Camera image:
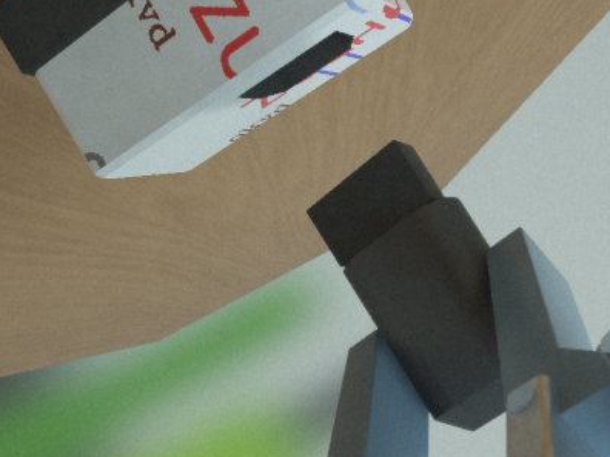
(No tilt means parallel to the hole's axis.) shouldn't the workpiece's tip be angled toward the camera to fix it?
yes
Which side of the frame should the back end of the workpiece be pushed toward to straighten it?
Left
